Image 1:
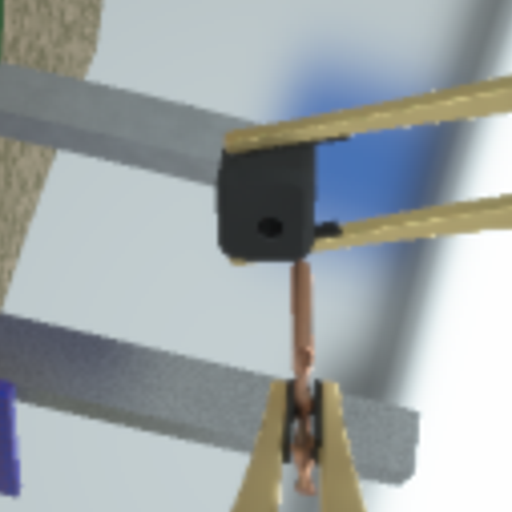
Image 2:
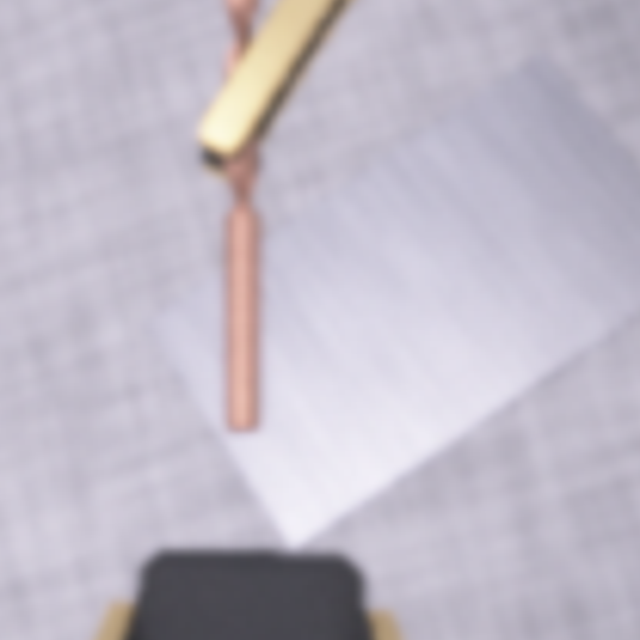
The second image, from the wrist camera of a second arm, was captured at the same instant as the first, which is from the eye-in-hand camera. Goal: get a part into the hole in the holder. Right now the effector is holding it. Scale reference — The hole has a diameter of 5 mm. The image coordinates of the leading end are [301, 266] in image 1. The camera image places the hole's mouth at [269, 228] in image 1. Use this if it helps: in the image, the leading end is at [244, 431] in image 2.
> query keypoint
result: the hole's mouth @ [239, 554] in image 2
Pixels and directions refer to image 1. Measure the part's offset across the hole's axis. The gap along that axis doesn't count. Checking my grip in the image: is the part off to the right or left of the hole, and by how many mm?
Right, 7 mm
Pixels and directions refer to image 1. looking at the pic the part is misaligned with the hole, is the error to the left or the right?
to the right
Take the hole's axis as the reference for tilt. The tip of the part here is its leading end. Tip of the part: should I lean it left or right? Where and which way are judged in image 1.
Right.
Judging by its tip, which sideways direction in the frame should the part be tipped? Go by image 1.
Right
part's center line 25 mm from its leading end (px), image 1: [303, 363]
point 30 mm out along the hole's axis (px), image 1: [260, 330]
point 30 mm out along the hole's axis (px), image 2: [248, 279]
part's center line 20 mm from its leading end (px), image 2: [243, 241]
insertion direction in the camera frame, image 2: [-0.03, 1.00, -0.05]
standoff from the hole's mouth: 12 mm
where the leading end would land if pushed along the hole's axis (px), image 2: [240, 549]
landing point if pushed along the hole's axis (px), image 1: [302, 229]
